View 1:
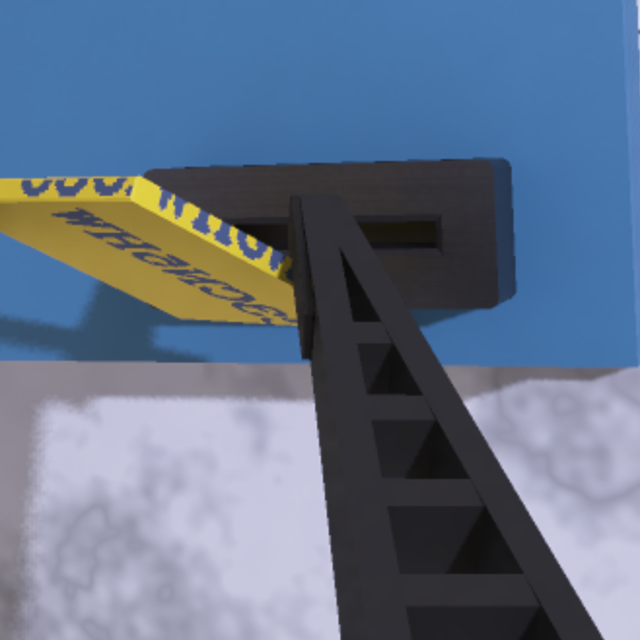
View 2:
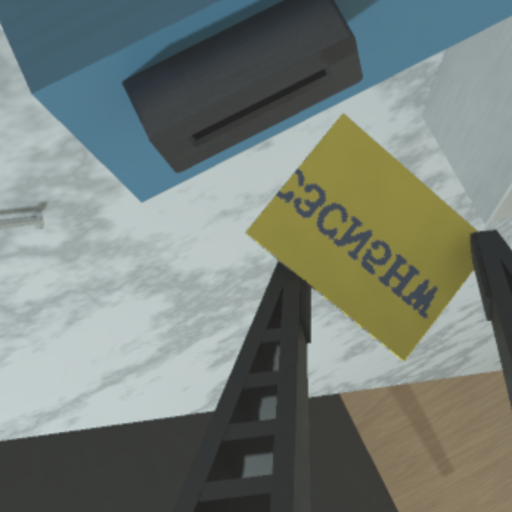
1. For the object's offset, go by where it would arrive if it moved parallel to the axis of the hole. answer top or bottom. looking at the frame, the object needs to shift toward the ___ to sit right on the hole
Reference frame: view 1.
top

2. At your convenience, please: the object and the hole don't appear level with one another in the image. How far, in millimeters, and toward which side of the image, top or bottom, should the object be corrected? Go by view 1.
Toward the top, 6.2 mm

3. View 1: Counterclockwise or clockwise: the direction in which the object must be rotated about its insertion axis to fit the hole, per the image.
counterclockwise

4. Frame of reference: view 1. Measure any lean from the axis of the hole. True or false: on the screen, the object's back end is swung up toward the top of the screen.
True

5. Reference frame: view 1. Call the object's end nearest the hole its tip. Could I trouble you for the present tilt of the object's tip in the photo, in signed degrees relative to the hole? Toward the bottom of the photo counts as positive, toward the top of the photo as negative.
+29°

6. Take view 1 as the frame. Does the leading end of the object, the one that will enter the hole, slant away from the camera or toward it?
toward

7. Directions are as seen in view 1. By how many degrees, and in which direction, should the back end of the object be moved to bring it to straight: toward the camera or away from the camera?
19°, toward the camera

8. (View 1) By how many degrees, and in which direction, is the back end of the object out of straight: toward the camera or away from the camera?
19°, away from the camera
